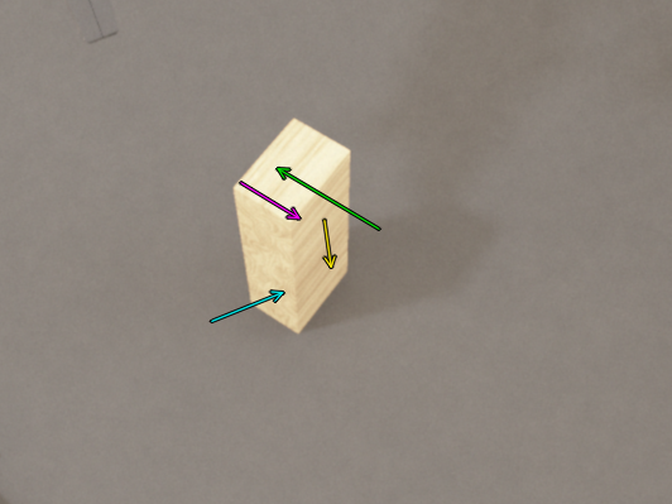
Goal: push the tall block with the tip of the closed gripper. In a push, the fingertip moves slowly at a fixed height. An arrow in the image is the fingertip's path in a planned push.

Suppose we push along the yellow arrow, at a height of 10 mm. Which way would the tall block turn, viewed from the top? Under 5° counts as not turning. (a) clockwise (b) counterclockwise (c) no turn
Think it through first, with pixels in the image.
The push goes from [324, 219] to [331, 267].
In the image, it goes mostly down.
The center of mass is at [296, 234]. Projected to the push's height, it's at [299, 278].
The push's line passes right of the center of mass.
Pushing down, right of the center of mass, turns it clockwise.
Answer: a
